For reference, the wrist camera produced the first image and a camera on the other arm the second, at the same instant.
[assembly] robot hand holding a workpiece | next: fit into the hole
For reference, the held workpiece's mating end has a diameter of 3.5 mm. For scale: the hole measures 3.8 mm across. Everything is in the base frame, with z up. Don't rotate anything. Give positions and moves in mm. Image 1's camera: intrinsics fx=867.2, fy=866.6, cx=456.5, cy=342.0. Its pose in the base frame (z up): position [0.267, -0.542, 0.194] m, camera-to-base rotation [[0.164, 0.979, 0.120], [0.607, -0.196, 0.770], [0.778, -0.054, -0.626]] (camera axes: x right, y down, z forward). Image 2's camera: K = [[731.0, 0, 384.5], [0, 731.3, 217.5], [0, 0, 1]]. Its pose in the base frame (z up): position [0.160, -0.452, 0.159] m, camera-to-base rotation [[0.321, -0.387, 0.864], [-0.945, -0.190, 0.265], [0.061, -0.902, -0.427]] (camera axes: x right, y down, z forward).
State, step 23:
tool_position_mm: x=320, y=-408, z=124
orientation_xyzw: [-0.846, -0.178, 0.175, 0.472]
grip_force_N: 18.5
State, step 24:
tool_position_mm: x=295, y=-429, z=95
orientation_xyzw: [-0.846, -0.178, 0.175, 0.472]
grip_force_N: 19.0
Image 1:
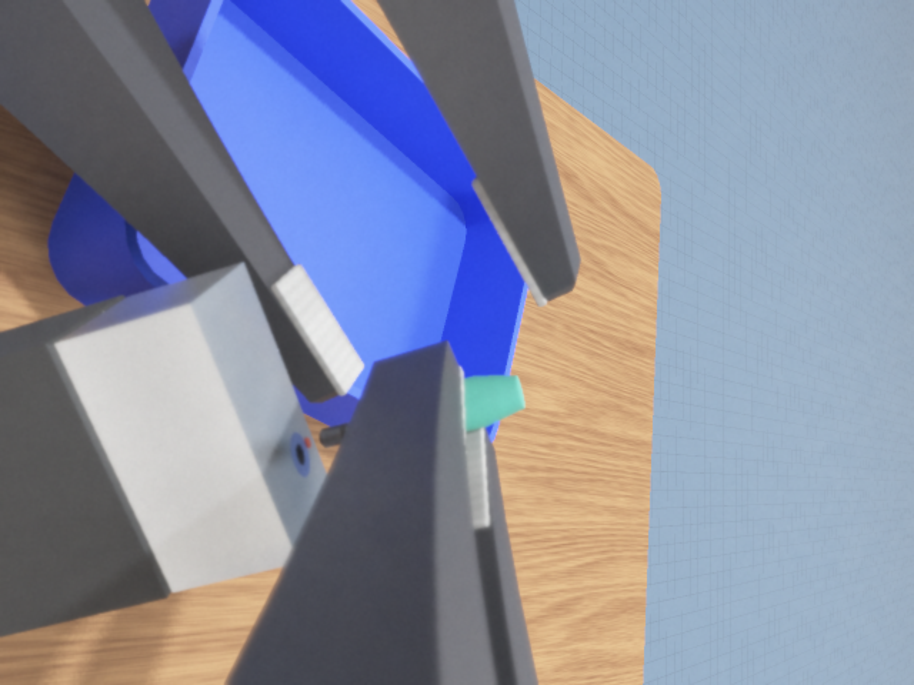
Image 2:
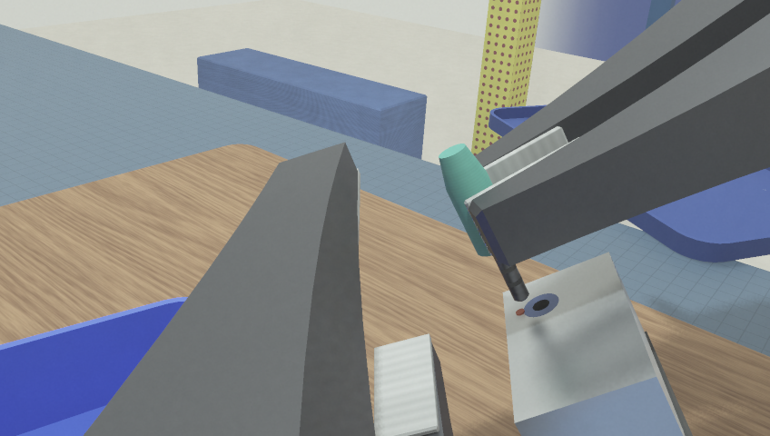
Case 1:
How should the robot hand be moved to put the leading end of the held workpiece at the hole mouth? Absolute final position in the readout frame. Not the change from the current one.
x=297, y=-433, z=93
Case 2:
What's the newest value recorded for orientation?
[-0.846, -0.178, 0.175, 0.472]
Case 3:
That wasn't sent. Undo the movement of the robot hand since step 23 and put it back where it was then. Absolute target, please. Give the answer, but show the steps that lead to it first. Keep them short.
Now at x=295, y=-429, z=95
Move by x=25, y=21, z=29
x: 295 + 25 = 320
y: -429 + 21 = -408
z: 95 + 29 = 124
Final answer: x=320, y=-408, z=124
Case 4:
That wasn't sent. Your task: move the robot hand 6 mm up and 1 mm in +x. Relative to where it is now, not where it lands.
x=1, y=0, z=6
